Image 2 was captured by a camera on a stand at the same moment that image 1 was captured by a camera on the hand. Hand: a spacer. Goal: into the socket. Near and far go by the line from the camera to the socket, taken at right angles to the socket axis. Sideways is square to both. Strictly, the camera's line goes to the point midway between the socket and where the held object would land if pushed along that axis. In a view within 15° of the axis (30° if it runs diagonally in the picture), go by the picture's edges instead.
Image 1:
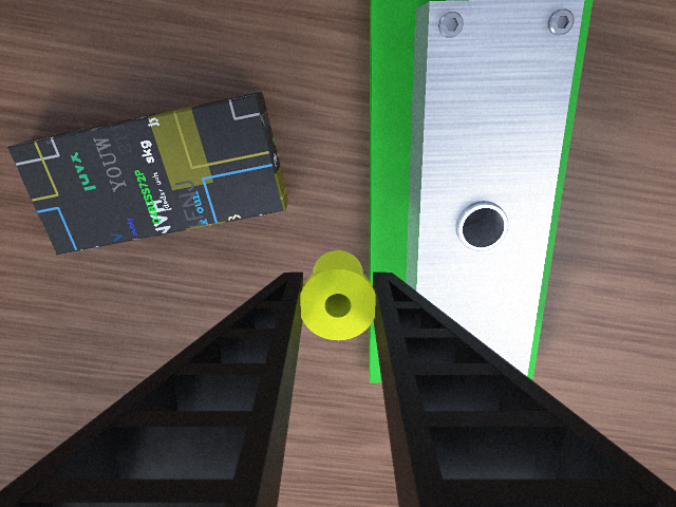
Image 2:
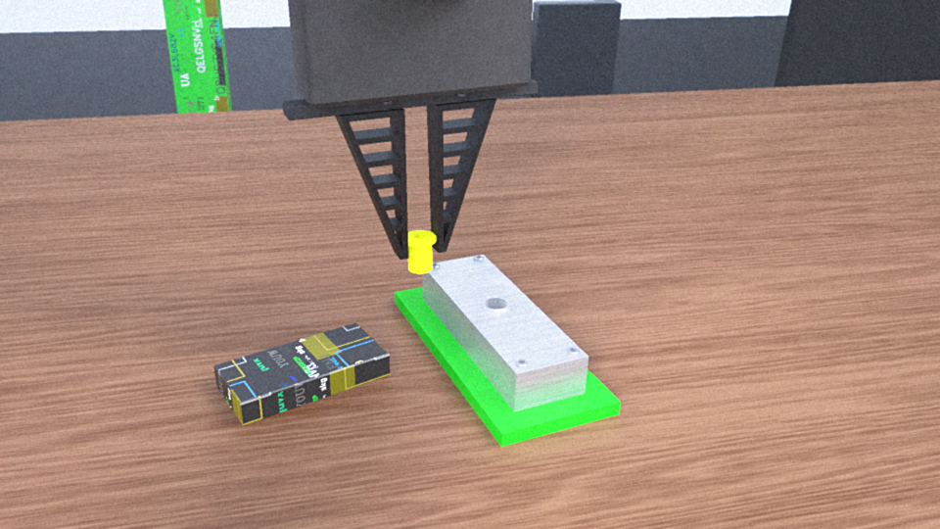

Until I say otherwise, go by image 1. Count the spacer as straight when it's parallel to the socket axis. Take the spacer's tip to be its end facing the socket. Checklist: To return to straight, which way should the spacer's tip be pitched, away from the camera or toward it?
The tip should be pitched 2° toward the camera.
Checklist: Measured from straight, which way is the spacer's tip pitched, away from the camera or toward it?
The tip is pitched 2° away from the camera.
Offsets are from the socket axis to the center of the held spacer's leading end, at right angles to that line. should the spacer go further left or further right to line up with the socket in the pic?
further right
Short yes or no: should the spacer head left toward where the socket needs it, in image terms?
No
